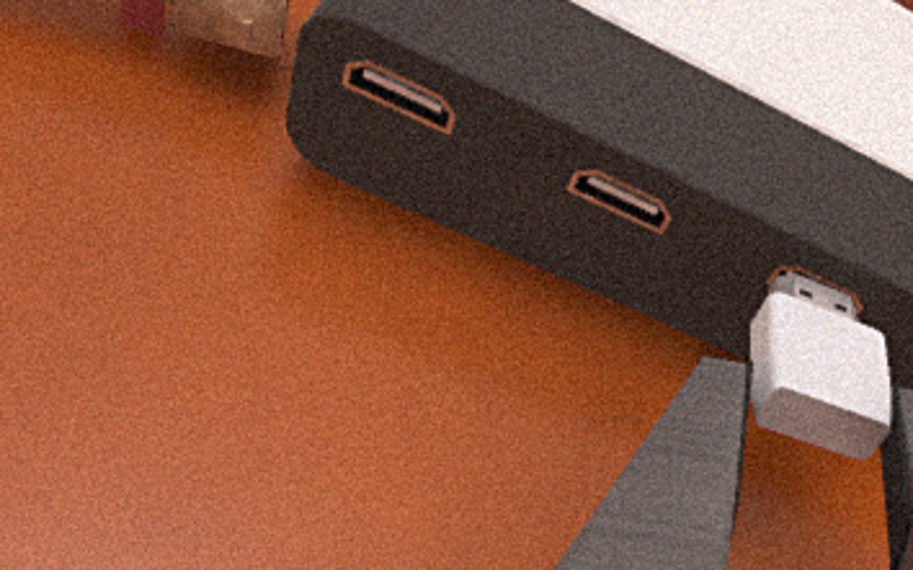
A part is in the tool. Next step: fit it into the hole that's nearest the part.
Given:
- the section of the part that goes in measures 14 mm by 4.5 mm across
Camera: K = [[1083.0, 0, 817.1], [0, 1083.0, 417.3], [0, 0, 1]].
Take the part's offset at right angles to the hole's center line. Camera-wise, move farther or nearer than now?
Farther
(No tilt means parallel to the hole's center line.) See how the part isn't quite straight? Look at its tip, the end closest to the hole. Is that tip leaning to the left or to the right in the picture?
Left
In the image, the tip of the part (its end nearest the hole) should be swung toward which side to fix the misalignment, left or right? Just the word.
right
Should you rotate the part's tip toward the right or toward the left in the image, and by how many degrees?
Toward the right, 8°
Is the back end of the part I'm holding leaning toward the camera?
Yes.
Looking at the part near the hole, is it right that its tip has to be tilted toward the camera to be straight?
Yes
